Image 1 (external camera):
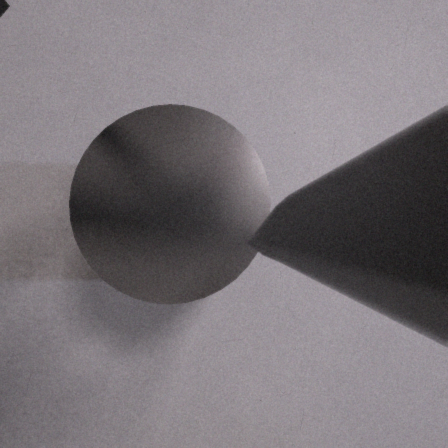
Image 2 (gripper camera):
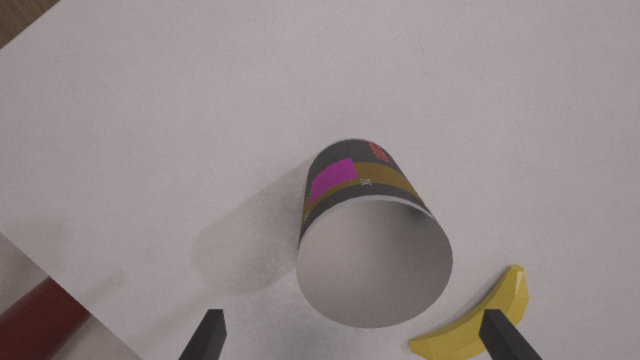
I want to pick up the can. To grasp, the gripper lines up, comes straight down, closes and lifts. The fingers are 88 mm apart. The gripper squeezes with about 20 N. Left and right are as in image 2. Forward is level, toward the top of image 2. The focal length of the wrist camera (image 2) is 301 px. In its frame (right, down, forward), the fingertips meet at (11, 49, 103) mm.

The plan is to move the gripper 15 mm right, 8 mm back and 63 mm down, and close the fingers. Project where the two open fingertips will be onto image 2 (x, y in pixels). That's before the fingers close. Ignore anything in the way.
(287, 240) and (448, 239)

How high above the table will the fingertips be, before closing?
86 mm

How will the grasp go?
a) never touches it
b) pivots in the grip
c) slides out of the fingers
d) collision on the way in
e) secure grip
e
